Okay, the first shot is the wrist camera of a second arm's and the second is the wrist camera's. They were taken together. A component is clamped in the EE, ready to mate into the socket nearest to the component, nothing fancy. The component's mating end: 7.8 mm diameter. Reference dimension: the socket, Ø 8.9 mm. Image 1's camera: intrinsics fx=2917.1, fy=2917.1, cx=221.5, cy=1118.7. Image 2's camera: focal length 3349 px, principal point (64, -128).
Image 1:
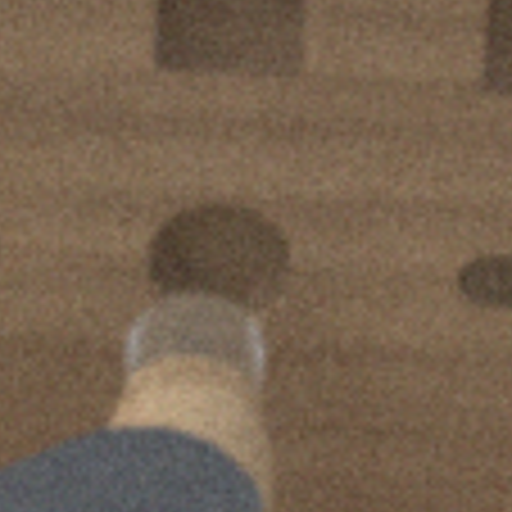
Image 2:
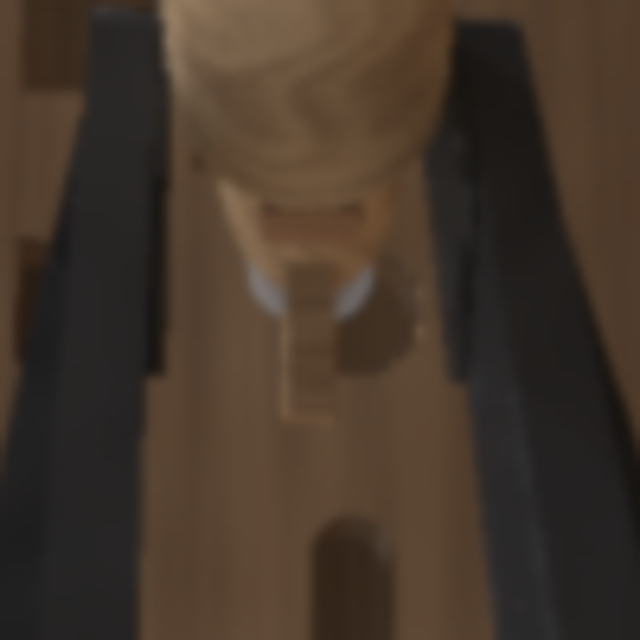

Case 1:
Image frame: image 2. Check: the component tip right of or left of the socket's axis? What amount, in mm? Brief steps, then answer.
Tip at (310, 266), socket at (351, 308)
Gap along the axis ≈ 11.5 mm
Pushed straight in, it lands at (302, 321)
Its miss has a component of 45.6 px left
Scale that way ≈ 15.35 px/mm
Offset = 45.6 / 15.35 = 3.0 mm
Answer: 3.0 mm left

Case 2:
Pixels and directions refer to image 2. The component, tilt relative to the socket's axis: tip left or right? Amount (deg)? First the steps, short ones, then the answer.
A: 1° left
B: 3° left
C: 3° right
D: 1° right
Tip at (310, 266)
30 mm back along its center line: (308, 91)
If it were straight, that would be at (337, 91)
The difference has a component of 27.7 px left
At about 18.51 px/mm, that's 27.7 / 18.51 = 1.5 mm
Its rear end leans asin(1.5 / 30) = 3° that way, so its tip points right
Answer: C

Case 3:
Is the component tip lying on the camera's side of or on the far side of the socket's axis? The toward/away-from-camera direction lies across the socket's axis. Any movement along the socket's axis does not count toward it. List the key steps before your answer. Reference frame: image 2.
Image 2: tip at (310, 266), socket at (351, 308)
Image 1: tip at (196, 345), socket at (221, 265)
Let g be the gap along the axis, d the offset away from image 2's camera, and s the offset to the right in image 2
s ≈ -3.0 mm
In image 2 it looks 2.1 mm out along the axis: 0.31 g + 0.95 d + 0.02 s = 2.1
In image 1 it looks 4.6 mm out along the axis: 0.61 g + 0.1 d + 0.78 s = 4.6
Solving: g = 11.6 mm, d = -1.5 mm
Answer: camera's side
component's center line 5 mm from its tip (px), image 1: (191, 398)
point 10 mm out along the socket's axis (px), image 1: (212, 372)
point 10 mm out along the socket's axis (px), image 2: (360, 260)
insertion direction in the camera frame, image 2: [0.02, 0.42, 0.91]
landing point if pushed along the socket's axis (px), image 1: (206, 222)
